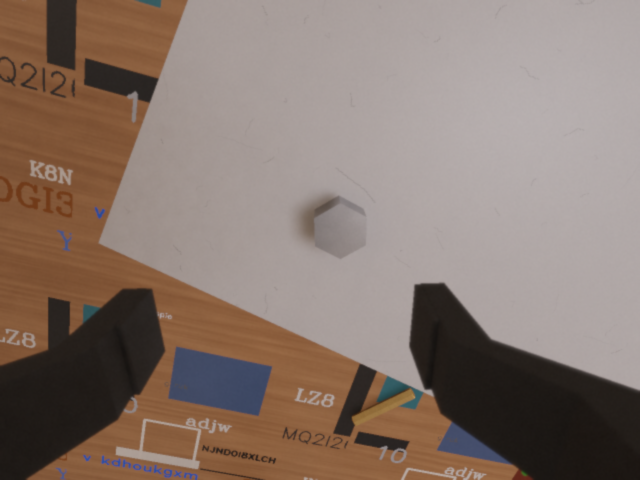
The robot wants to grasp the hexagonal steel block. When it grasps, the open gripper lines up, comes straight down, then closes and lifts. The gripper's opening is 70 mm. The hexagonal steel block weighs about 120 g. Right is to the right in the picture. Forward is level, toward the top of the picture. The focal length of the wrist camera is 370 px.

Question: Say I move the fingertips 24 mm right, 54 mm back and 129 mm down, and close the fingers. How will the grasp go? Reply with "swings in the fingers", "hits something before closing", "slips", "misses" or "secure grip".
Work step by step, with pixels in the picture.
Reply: Open fingertips: (286, 276) and (393, 274)
Their height above the table: 10 mm
Way in: clear.
Between the pads: nothing. They close 5 mm to the side of it.
Answer: misses

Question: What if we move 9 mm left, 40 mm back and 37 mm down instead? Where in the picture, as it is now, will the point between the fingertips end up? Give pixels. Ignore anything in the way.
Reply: (274, 350)

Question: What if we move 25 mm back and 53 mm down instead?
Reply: (297, 297)

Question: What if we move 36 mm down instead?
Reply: (293, 262)

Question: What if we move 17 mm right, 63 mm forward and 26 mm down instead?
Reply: (344, 73)
